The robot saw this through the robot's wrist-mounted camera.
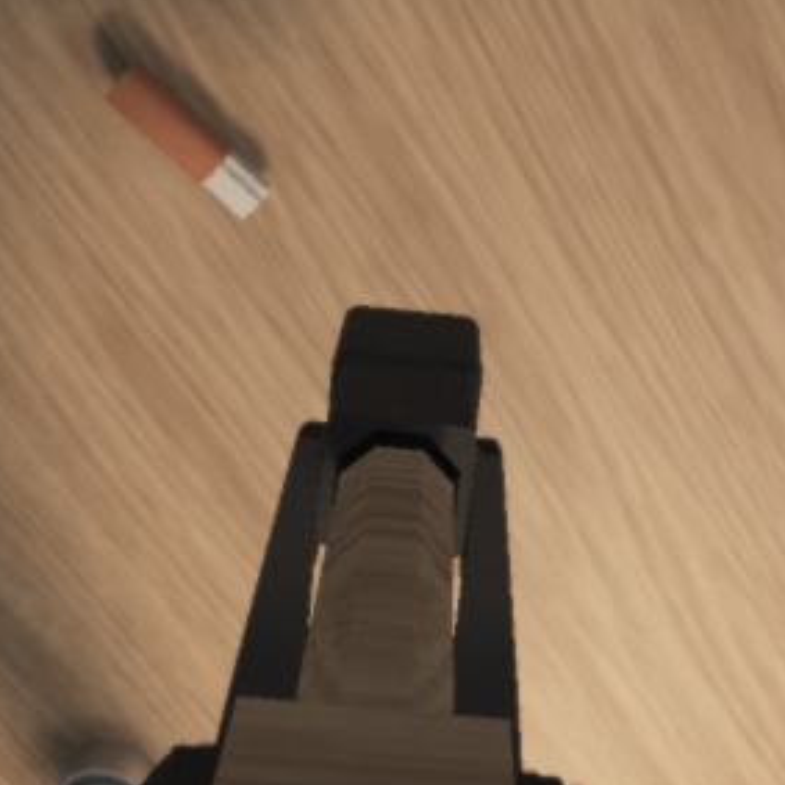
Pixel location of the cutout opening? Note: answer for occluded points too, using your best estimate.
(395, 488)
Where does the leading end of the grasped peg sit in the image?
(394, 497)
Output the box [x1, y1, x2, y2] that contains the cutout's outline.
[332, 430, 459, 545]
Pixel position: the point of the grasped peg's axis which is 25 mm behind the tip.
(385, 593)
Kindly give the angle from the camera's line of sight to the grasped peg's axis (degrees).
26
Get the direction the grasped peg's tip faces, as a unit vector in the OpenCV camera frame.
[0.00, -0.35, 0.94]
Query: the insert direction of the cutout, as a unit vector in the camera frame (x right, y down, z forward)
[0.00, -0.35, 0.94]
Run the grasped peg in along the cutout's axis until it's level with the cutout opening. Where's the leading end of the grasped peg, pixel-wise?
(395, 488)
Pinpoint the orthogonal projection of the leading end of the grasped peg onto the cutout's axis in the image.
(394, 497)
